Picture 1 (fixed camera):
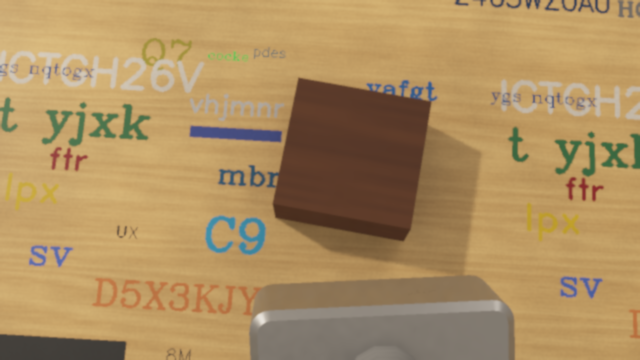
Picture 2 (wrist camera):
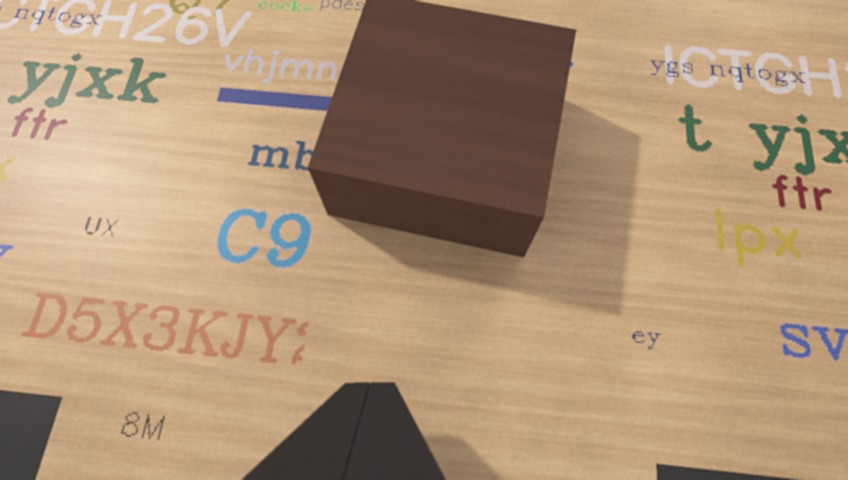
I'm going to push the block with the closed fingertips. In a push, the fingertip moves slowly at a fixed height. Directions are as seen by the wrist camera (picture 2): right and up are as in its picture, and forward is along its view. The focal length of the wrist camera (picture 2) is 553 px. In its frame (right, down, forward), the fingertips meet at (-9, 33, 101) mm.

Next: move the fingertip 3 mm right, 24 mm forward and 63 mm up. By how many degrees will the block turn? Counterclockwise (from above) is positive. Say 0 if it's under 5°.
-34

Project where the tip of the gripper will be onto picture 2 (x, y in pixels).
(397, 109)

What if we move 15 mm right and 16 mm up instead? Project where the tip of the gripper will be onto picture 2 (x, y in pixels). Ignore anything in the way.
(451, 333)

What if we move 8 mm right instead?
(418, 421)
